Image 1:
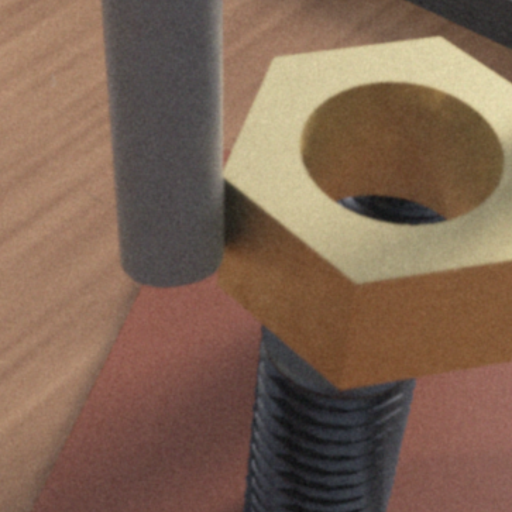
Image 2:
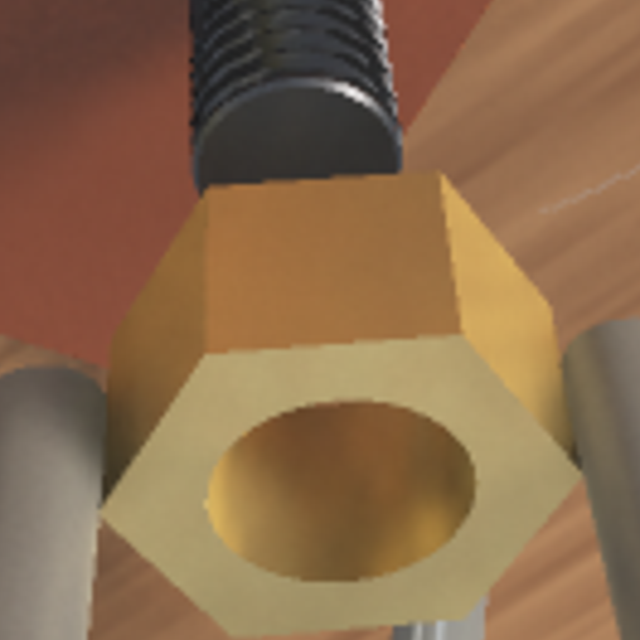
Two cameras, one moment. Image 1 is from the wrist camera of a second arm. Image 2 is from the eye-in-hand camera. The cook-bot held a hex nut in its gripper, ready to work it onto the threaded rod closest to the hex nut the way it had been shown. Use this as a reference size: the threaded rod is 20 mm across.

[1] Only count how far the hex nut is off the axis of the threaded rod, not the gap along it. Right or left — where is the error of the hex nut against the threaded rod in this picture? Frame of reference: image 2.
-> Right
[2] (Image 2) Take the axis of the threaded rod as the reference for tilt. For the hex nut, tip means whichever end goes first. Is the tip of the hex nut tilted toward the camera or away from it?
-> toward
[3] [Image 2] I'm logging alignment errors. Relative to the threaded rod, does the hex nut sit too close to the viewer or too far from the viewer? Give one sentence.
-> It sits too far from the viewer.
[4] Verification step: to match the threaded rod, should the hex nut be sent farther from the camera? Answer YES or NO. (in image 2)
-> NO
